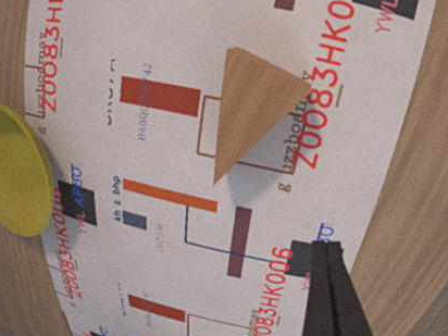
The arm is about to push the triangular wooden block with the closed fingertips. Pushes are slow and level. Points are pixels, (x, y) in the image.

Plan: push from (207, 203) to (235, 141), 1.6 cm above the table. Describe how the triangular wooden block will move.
It slides along with almost no turn.

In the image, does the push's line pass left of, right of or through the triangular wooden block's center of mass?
Through it

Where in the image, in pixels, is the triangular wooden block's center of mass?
(252, 105)

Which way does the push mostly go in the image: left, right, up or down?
up
